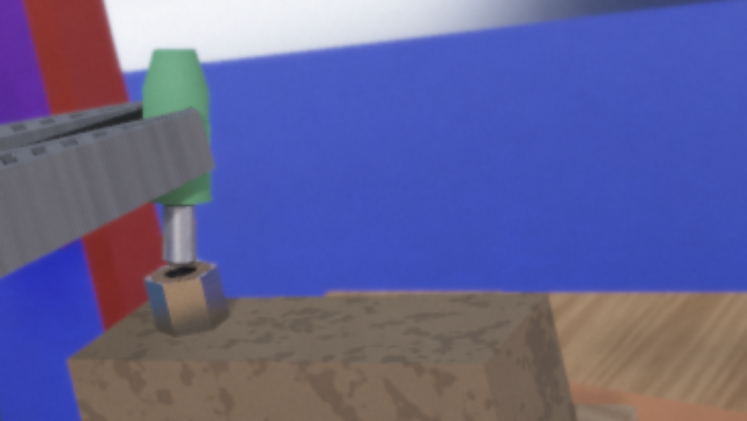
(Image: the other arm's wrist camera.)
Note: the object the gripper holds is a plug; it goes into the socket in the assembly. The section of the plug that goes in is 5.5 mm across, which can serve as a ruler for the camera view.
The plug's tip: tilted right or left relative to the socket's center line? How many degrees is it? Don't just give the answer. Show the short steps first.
Tip at (180, 264)
30 mm back along its center line: (175, 88)
If it were straight, that would be at (139, 95)
The difference has a component of 36.8 px right
At about 5.94 px/mm, that's 36.8 / 5.94 = 6.2 mm
Its tail end leans asin(6.2 / 30) = 12° that way, so its tip points left
=> 12 degrees left
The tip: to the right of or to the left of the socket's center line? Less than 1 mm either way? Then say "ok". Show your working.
Tip at (180, 264), socket at (180, 272)
Gap along the axis ≈ 1.5 mm
Pushed straight in, it lands at (182, 272)
Its miss has a component of 1.5 px right
Scale that way ≈ 5.91 px/mm
Offset = 1.5 / 5.91 = 0.3 mm
=> ok
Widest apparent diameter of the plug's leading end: 23 px
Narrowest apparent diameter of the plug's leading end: 4 px
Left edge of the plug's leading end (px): (168, 264)
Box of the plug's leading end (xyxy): [168, 262, 191, 266]
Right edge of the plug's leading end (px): (191, 264)
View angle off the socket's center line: 74 degrees
